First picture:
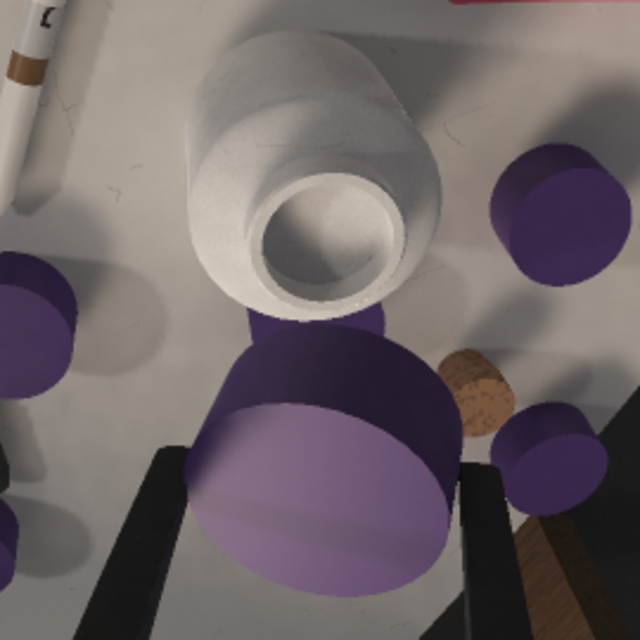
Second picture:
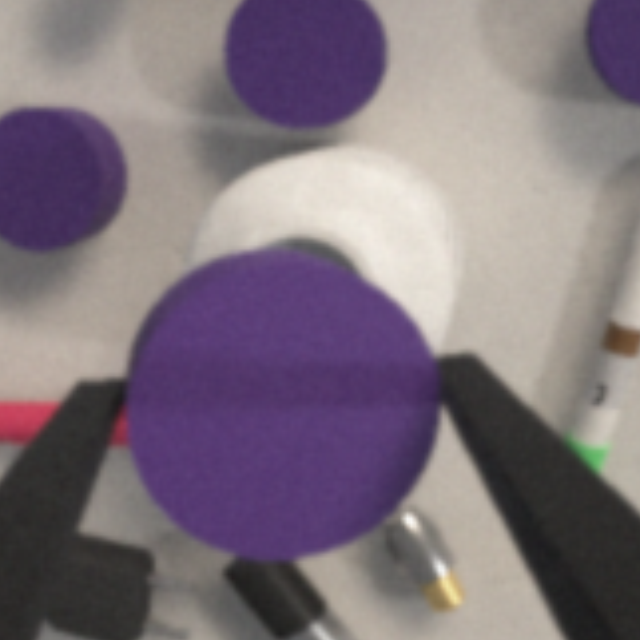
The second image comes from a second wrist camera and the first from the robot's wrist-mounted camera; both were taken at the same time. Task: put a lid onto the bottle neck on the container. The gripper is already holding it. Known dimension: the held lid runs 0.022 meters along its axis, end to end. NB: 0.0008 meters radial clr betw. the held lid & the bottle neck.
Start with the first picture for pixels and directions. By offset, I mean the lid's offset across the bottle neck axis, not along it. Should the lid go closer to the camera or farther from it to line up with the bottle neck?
Farther
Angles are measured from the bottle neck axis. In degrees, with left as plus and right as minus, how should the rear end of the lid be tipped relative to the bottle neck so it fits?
-22°
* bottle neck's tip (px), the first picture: [328, 244]
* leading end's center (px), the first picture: [340, 425]
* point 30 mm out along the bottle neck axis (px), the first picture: [350, 309]
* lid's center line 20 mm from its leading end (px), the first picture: [315, 502]
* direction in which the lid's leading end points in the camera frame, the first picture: [0.15, -0.53, 0.84]
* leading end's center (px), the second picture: [265, 383]
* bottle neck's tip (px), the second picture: [298, 306]
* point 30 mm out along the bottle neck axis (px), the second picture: [268, 335]
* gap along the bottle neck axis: 68.0 mm
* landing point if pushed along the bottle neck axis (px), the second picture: [336, 303]
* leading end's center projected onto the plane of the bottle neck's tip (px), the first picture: [293, 248]
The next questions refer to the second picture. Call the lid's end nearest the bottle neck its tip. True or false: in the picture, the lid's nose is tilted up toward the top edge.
False
